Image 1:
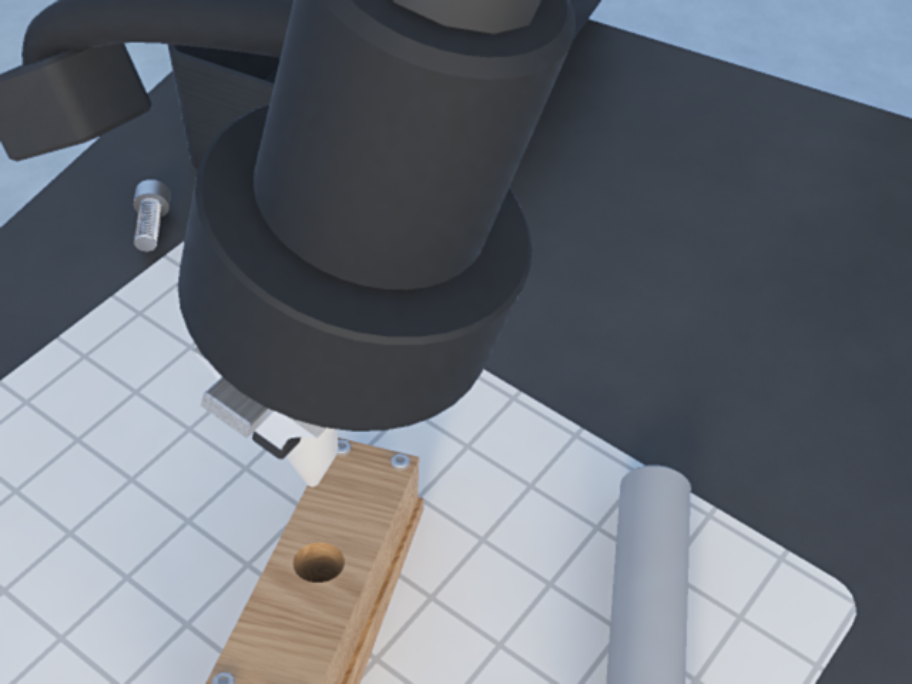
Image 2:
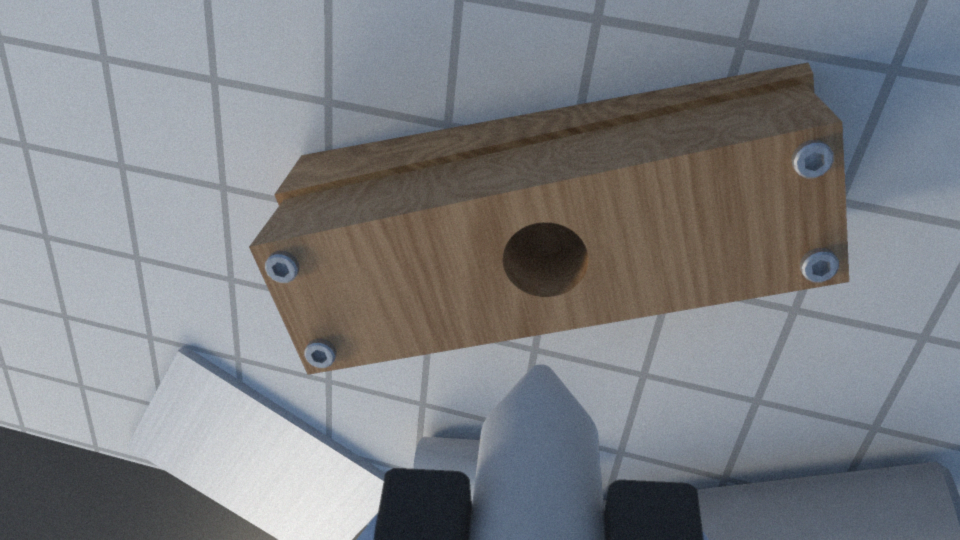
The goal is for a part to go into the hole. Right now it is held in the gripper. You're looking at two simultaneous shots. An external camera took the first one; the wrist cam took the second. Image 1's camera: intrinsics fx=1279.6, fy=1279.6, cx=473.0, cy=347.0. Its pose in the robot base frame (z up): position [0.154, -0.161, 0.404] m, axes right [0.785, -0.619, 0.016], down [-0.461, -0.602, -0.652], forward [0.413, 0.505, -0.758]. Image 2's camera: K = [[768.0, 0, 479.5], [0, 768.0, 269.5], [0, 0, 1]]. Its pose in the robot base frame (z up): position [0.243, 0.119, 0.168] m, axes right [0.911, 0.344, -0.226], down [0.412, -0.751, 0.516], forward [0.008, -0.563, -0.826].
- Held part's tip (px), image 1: (312, 481)
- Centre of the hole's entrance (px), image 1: (318, 562)
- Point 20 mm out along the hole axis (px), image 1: (317, 522)
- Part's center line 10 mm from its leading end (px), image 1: (311, 459)
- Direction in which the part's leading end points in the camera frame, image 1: [-0.06, 0.75, 0.66]
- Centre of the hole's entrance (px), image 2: (545, 260)
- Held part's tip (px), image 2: (541, 374)
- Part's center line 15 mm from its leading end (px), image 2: (539, 442)
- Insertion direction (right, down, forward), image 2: [0.08, -0.49, 0.87]
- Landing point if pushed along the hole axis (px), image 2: (544, 255)
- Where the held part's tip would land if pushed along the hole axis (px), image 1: (315, 561)

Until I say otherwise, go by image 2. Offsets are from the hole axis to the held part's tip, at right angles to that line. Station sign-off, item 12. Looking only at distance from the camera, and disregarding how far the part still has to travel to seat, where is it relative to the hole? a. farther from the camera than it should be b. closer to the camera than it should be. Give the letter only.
b

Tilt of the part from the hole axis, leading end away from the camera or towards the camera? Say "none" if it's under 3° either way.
none
